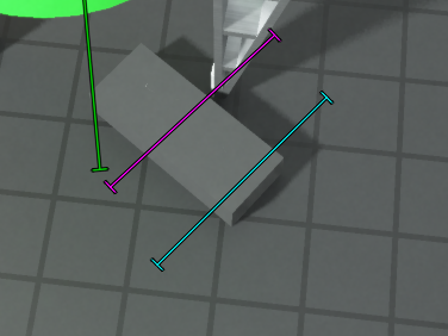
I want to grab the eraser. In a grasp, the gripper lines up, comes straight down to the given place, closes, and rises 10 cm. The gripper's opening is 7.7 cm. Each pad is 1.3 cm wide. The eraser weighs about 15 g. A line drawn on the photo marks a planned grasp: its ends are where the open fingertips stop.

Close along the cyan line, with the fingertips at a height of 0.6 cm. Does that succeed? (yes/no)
yes
